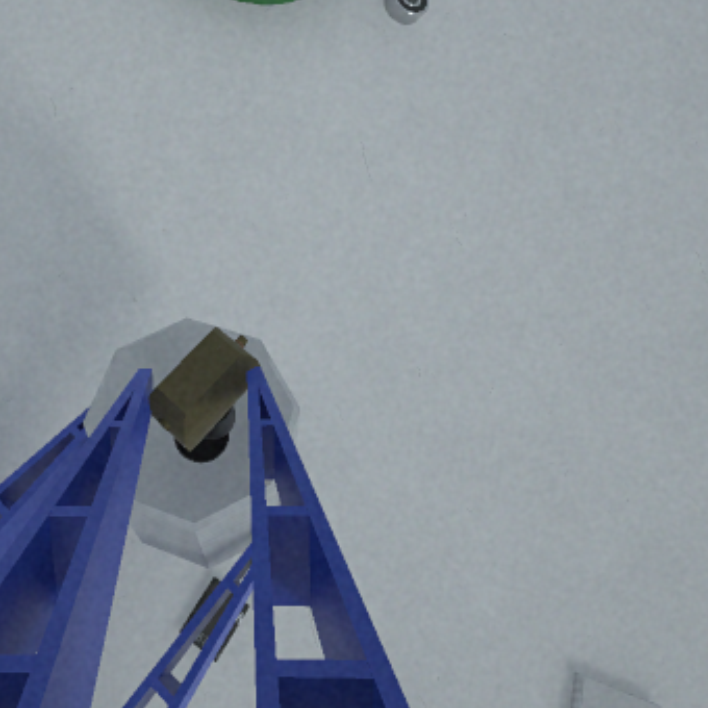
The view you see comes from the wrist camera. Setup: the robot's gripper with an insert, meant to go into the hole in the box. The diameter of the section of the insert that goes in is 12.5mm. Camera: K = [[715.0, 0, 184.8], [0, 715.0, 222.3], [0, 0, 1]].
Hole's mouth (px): [201, 434]
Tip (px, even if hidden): [212, 416]
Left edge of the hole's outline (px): [176, 439]
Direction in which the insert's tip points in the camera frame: [0.12, 0.53, 0.84]
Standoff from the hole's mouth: 4.0 mm
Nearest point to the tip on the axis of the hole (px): [200, 429]
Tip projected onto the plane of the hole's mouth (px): [213, 421]

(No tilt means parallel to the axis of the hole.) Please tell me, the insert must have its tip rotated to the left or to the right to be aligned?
To the left.

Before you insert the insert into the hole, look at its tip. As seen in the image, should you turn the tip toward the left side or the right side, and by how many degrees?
The left side, 2 degrees

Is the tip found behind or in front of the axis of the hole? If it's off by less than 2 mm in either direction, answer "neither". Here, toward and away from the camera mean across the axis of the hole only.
Behind

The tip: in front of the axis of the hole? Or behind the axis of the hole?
Behind

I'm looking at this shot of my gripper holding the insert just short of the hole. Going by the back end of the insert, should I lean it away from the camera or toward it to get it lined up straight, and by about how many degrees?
Away from the camera, 2°

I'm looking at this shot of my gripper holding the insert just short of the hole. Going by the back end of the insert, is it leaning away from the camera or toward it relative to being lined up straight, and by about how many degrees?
Toward the camera, 2°
